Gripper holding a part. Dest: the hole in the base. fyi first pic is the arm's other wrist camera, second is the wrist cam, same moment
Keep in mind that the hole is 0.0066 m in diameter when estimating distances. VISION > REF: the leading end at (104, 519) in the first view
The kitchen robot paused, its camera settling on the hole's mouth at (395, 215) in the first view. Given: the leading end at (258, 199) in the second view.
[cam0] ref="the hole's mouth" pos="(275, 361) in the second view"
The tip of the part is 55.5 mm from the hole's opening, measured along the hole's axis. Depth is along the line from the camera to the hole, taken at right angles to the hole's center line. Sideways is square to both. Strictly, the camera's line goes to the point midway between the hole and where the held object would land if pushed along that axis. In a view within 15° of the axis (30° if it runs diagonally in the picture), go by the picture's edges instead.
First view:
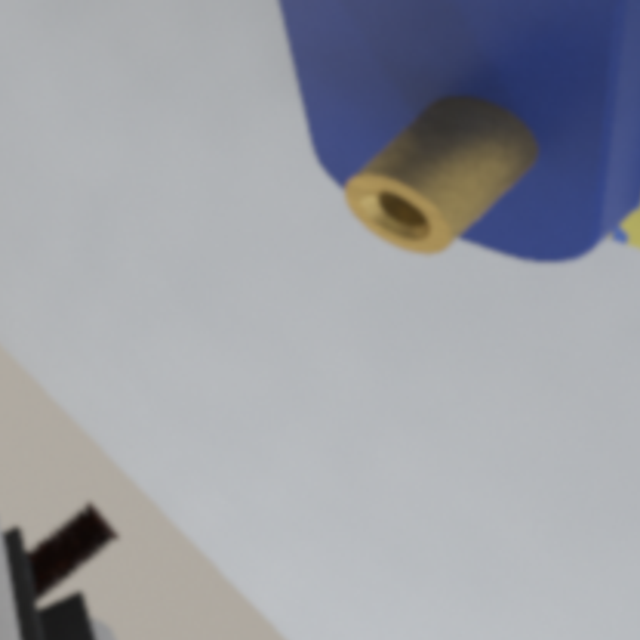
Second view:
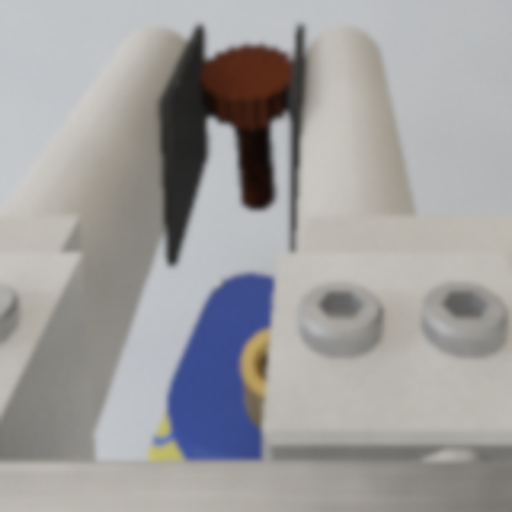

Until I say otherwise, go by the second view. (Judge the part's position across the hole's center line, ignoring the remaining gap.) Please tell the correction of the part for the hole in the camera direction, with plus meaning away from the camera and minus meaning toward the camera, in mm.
+2.3 mm

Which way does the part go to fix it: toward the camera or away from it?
Away from the camera, 2.3 mm.

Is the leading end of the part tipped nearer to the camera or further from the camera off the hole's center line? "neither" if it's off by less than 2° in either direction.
nearer

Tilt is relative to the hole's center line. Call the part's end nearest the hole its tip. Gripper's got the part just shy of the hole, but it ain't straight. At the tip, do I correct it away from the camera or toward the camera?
Away
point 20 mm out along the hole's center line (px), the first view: (286, 319)
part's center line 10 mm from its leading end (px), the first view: (44, 567)
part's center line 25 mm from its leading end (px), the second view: (248, 72)
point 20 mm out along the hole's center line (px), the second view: (272, 307)
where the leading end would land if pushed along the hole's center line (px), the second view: (270, 373)
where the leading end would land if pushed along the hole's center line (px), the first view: (414, 223)
